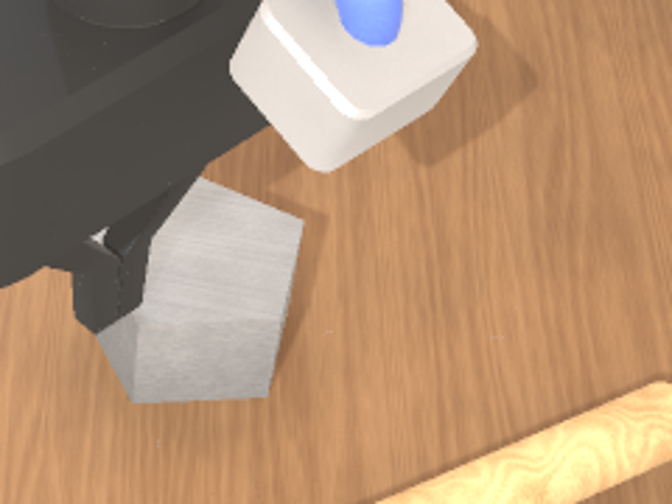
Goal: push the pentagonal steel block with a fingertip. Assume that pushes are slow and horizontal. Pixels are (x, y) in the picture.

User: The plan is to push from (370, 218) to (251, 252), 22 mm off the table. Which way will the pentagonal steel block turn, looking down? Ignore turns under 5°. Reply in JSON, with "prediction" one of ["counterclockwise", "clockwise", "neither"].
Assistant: {"prediction": "neither"}
